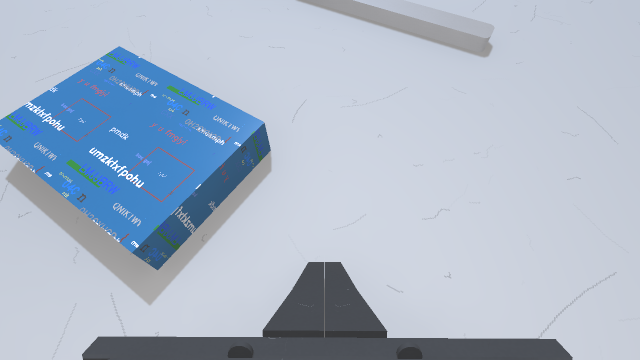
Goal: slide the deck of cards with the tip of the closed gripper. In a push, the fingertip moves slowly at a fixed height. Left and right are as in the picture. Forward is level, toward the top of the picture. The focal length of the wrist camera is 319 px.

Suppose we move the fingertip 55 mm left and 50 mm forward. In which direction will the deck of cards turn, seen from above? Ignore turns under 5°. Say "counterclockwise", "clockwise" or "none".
counterclockwise

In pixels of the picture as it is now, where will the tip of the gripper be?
(199, 155)

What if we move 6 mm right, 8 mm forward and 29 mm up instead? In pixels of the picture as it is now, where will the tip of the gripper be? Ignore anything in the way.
(343, 210)

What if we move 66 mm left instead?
(141, 267)
